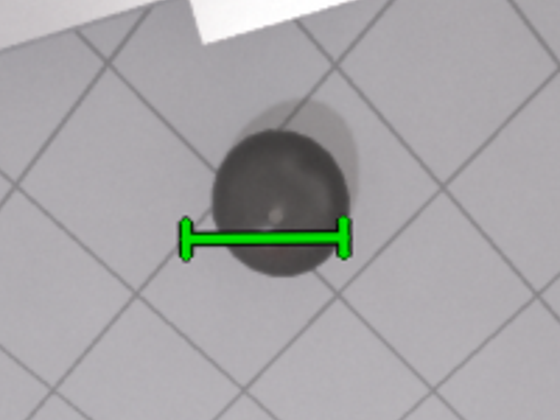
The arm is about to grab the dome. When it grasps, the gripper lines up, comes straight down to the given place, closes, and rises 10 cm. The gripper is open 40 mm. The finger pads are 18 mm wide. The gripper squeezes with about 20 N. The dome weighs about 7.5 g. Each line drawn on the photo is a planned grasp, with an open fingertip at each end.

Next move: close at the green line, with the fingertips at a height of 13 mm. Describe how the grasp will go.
It slips out of the fingers as they lift.
